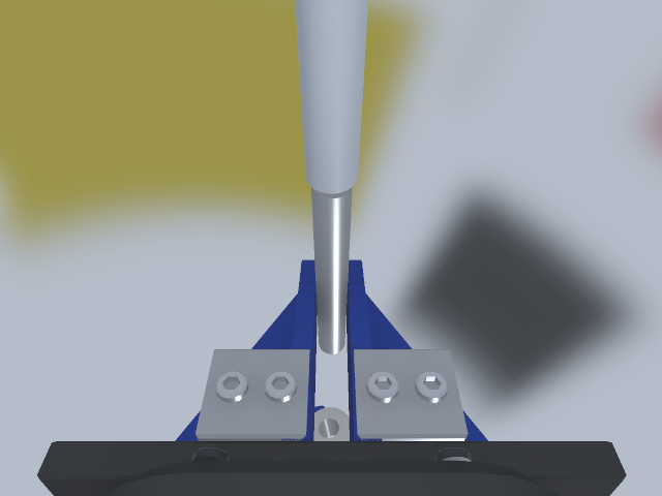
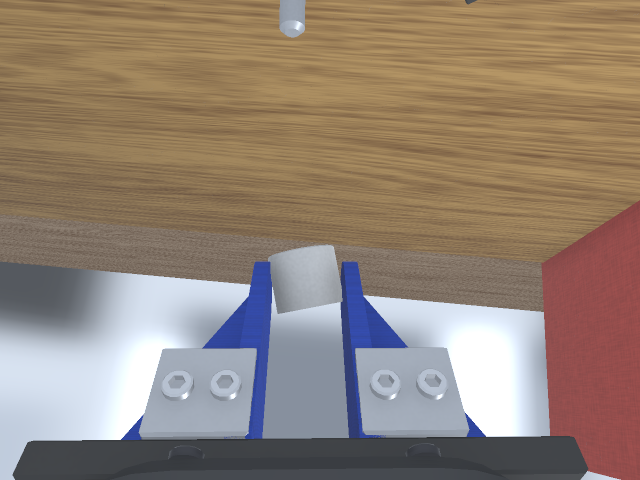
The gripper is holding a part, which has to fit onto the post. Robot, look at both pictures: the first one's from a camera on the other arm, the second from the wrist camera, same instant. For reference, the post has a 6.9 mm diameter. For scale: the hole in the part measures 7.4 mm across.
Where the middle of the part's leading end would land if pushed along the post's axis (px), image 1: [327, 356]
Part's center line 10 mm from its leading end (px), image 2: [308, 292]
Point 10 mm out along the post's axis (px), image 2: [292, 67]
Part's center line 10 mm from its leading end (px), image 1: [331, 440]
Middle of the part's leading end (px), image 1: [328, 428]
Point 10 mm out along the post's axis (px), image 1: [331, 360]
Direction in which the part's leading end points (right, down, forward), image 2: [-0.19, -0.97, 0.12]

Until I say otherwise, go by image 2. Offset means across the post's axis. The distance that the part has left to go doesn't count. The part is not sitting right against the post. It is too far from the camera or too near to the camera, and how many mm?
Too near to the camera, by 2.7 mm.

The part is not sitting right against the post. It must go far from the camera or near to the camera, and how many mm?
Far from the camera, by 2.7 mm.
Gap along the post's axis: 59.9 mm
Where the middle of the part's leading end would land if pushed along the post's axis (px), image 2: [301, 27]
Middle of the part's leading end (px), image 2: [300, 251]
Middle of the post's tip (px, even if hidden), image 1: [331, 344]

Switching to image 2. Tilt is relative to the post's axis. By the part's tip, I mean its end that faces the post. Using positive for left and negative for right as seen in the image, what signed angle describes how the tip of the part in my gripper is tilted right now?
11°

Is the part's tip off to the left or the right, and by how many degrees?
The left, 11°

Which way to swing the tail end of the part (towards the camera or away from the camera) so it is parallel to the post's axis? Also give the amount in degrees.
Towards, 1 degree
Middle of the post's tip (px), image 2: [292, 33]

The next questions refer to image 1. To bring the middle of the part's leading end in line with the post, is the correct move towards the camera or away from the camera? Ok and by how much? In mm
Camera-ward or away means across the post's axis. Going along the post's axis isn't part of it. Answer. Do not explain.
Away, 3.5 mm

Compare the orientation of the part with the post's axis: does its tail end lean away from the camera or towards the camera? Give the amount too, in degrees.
Towards, 9 degrees

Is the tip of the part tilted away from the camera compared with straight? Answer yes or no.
yes
